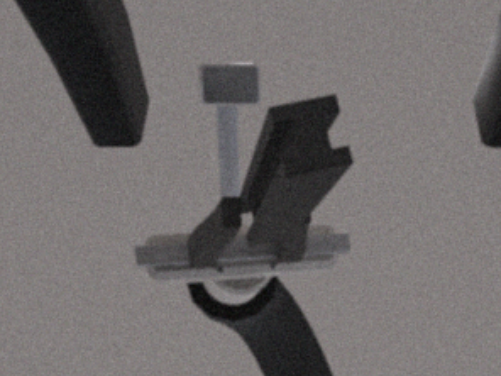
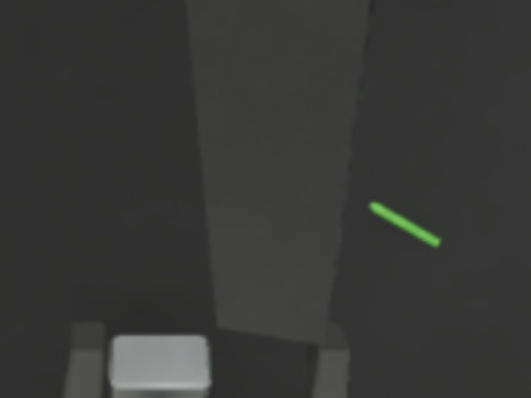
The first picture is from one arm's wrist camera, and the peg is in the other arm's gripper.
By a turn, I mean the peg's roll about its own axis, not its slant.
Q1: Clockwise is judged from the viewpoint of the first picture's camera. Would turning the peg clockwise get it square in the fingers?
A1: yes
